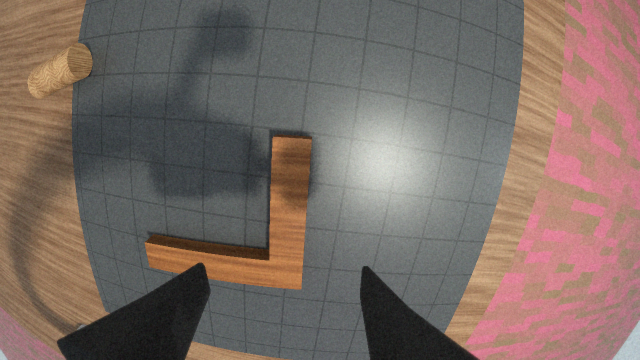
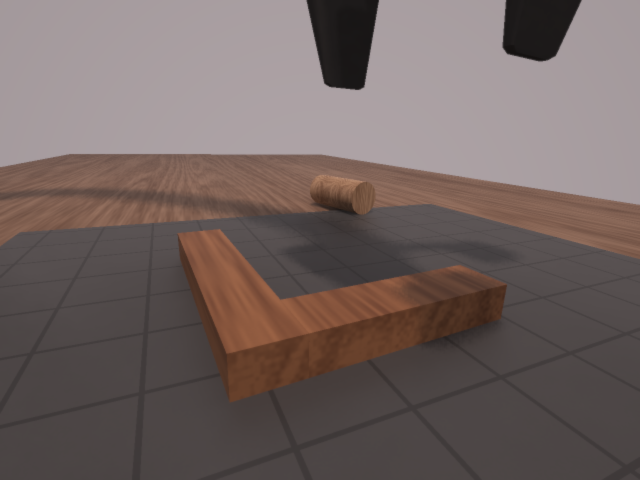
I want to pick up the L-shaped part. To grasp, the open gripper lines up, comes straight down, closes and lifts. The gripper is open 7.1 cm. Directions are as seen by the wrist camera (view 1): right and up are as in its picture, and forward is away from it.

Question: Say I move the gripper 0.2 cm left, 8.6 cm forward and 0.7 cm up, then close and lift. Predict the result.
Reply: It's held firmly, and lifts cleanly.

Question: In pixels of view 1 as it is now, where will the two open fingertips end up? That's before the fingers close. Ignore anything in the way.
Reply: [247, 231] and [341, 232]

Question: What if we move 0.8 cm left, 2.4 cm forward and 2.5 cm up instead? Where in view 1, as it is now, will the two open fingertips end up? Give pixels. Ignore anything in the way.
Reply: [208, 218] and [339, 219]

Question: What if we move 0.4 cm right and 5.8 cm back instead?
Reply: [149, 341] and [406, 355]
